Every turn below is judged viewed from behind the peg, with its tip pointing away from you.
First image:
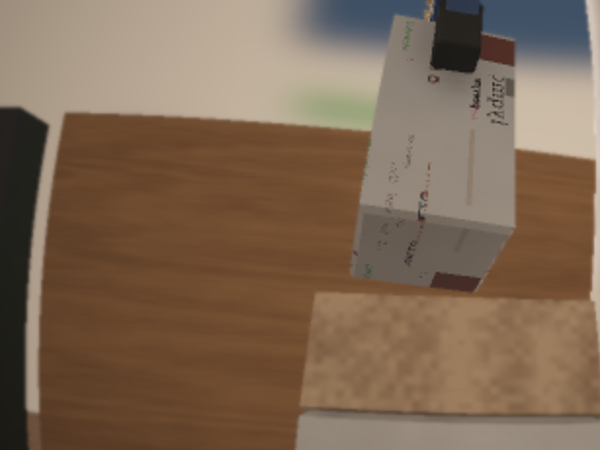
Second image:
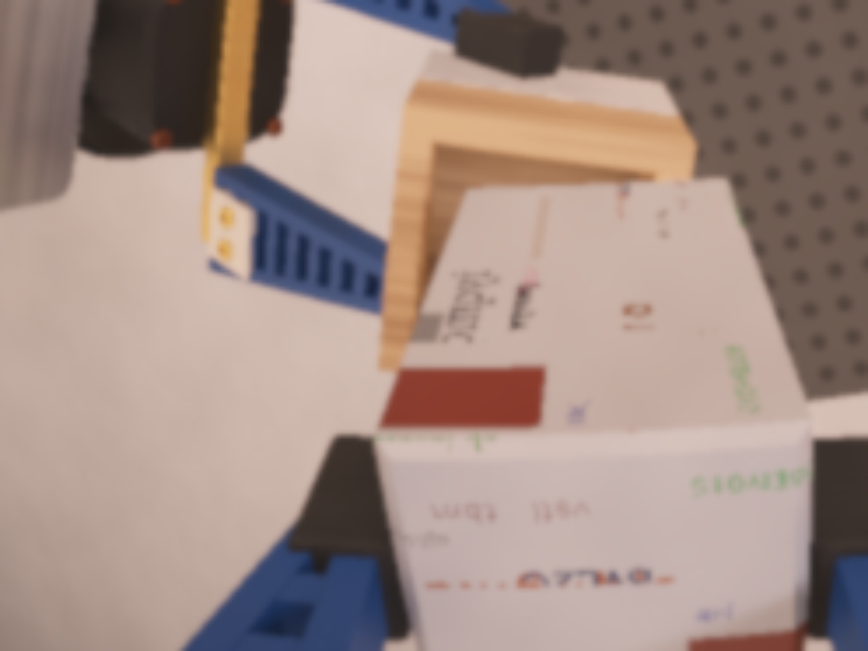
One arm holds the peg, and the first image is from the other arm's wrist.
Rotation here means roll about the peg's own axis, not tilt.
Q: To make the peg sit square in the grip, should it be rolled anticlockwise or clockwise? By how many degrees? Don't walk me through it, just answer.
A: clockwise, 3°
